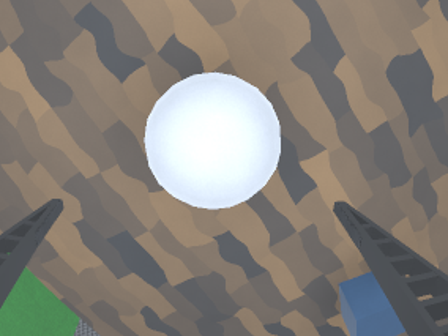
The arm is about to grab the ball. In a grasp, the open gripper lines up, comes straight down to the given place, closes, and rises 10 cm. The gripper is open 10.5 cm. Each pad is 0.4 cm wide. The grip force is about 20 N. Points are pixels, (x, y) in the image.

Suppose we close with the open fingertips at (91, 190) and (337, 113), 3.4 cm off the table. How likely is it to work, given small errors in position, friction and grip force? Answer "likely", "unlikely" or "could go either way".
likely
